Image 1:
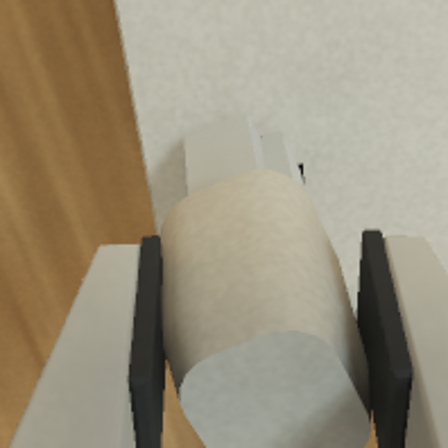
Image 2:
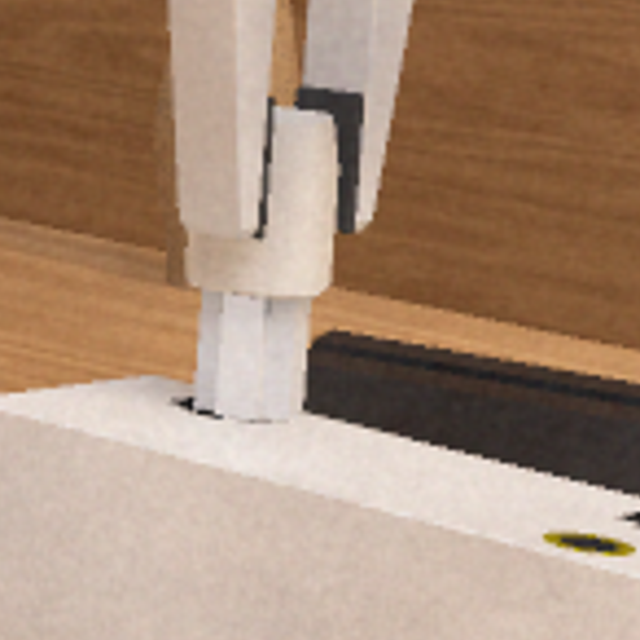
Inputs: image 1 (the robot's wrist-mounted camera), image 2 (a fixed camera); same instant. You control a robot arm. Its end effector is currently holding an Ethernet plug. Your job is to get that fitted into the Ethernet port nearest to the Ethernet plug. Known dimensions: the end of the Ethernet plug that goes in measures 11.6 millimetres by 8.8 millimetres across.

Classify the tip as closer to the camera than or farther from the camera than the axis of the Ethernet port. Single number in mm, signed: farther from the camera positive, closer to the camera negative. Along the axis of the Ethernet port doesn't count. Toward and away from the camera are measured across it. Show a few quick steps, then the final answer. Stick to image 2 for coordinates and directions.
Image 2: tip at [248, 411], Ethernet port at [224, 409]
Image 1: tip at [239, 170], Ethernet port at [247, 194]
Let g be the gap along the axis, d the offset away from image 2's camera, and s the offset to the right in image 2
s ≈ 2.8 mm
In image 2 it looks 0.3 mm out along the axis: 0.98 g + 0.18 d = 0.3
In image 1 it looks -0.7 mm across the axis (right is positive): -0.81 d - 0.59 s = -0.7
Solving: g = 0.5 mm, d = -1.2 mm
So: -1.2
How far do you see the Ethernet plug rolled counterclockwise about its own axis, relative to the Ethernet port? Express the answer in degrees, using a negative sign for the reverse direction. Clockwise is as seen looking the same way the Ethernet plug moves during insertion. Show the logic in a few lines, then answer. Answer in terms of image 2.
Across its tip, its midline runs from [201, 404] to [295, 417]
Matched to the Ethernet port, that would run from [207, 402] to [288, 420]
So it's rolled about 18° counterclockwise
So: 18
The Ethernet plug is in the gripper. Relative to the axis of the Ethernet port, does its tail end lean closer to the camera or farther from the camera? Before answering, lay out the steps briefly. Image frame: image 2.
If it were straight, the Ethernet plug would be seen about 80° from end-on
It's seen about 78° from end-on
Its tail end leans 80 - 78 = 2° closer to the camera, so its tip points farther from the camera
So: Closer
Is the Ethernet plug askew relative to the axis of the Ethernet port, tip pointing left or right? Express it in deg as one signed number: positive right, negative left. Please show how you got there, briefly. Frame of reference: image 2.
Tip at [248, 411]
10 mm back along its center line: [254, 327]
If it were straight, that would be at [258, 327]
The difference has a component of 4.6 px left
At about 8.46 px/mm, that's 4.6 / 8.46 = 0.5 mm
Its tail end leans asin(0.5 / 10) = 3° that way, so its tip points right
So: 3
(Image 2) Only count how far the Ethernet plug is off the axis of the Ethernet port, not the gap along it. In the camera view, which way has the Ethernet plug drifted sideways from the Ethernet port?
To the right
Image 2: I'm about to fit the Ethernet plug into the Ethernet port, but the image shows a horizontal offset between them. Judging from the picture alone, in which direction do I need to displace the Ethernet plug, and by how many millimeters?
Left, 2.8 mm.
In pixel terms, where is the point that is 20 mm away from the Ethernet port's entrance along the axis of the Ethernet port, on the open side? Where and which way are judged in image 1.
[252, 308]
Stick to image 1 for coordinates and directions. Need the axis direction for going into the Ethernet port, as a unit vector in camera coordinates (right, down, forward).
[-0.02, -0.56, 0.83]
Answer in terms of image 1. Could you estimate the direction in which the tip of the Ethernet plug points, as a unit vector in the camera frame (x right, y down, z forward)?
[-0.08, -0.57, 0.82]
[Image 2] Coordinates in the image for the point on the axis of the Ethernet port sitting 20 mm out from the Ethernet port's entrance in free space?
[246, 243]
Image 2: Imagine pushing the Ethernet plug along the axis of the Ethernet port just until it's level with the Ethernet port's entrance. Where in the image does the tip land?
[247, 415]
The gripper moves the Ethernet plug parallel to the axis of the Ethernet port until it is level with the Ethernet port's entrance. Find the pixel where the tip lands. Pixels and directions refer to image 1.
[239, 168]
